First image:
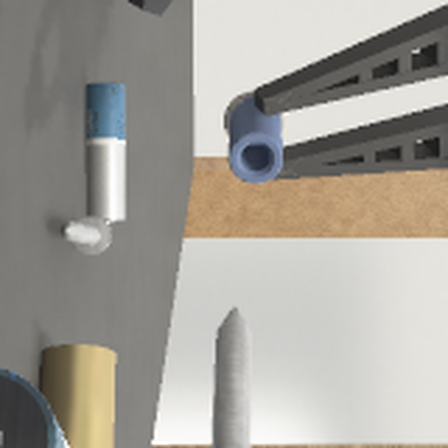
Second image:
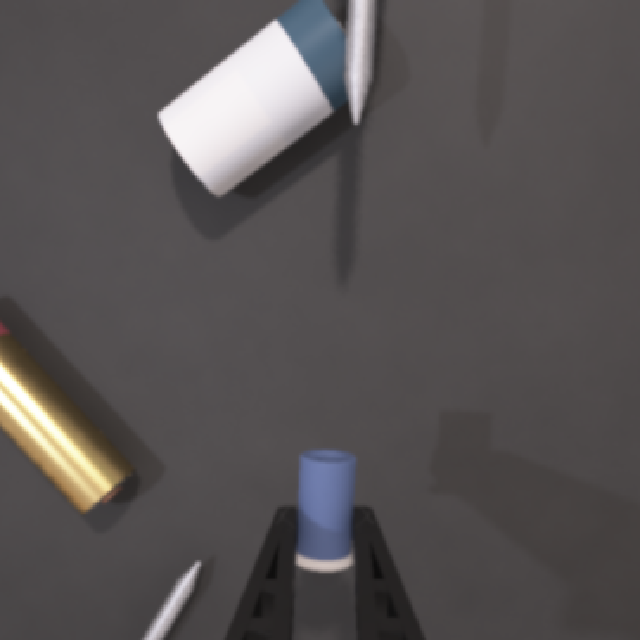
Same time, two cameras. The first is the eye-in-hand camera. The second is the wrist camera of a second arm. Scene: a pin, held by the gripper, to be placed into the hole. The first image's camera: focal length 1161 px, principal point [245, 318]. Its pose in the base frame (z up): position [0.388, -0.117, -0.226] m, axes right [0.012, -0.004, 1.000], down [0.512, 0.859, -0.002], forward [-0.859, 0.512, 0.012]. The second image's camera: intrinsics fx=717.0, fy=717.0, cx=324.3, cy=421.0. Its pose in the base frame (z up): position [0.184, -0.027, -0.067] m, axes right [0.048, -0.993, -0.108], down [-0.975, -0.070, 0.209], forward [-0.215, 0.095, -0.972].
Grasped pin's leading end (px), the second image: [356, 124]
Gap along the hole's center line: 70.6 mm
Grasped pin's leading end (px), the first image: [234, 308]
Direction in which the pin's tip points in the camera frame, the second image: [-0.05, 0.98, 0.20]
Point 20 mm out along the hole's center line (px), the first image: [255, 196]
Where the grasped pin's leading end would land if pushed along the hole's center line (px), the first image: [239, 151]
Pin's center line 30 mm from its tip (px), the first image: [231, 407]
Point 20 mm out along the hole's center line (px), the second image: [333, 366]

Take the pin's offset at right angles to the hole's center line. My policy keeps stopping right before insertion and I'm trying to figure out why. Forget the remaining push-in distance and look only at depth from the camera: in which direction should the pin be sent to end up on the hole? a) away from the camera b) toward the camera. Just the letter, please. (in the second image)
b

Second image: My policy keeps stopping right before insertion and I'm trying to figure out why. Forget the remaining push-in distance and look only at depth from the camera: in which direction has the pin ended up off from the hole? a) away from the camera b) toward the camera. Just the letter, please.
a
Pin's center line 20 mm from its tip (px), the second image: [361, 19]
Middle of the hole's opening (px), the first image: [255, 159]
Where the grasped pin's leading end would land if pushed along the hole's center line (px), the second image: [337, 452]
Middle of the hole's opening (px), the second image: [328, 455]

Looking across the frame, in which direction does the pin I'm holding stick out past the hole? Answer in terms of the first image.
To the left.

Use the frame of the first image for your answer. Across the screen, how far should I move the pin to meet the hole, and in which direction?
3.8 mm to the right
